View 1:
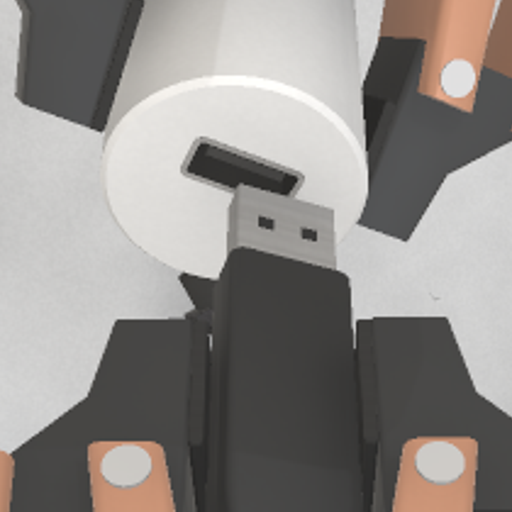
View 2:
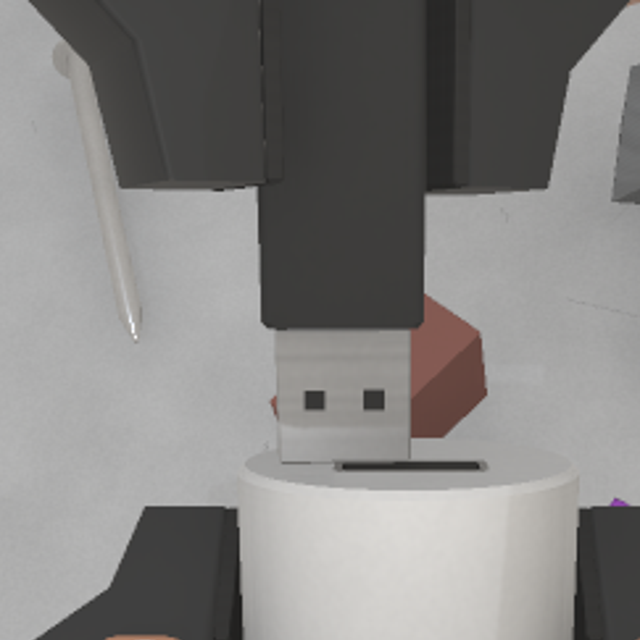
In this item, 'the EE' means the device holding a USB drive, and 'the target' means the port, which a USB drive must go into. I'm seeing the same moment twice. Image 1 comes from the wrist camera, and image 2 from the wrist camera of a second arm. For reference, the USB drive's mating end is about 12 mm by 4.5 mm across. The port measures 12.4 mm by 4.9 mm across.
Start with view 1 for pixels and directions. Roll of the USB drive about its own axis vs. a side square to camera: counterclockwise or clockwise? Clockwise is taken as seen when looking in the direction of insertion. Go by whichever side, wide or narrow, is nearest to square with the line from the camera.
Clockwise

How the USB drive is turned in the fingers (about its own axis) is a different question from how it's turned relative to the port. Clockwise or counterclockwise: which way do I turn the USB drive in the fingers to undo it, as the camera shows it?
counterclockwise

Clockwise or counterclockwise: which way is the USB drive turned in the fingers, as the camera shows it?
clockwise

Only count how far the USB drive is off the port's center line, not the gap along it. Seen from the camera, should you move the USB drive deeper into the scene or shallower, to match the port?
Shallower

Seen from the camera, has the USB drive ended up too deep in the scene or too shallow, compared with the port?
Too deep

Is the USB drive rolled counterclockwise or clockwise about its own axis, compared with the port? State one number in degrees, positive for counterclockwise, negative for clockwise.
5.6

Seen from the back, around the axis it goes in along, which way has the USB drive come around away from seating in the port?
Counterclockwise

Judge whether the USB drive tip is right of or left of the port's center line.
Right

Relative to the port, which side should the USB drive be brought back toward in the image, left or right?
Left
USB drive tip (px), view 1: (280, 208)
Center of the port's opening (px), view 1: (242, 174)
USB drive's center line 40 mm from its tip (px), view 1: (284, 485)
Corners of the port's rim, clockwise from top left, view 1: (201, 140), (299, 177), (282, 205), (185, 171)
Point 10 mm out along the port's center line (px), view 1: (241, 234)
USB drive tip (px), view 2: (343, 459)
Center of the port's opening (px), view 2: (411, 466)
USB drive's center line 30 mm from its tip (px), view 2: (338, 112)
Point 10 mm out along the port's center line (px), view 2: (411, 353)
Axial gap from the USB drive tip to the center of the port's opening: 0 mm
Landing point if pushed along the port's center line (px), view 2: (343, 461)
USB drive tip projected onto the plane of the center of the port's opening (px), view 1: (280, 207)

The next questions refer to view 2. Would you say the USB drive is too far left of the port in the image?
Yes

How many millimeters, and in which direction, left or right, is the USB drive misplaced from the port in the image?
6 mm, left
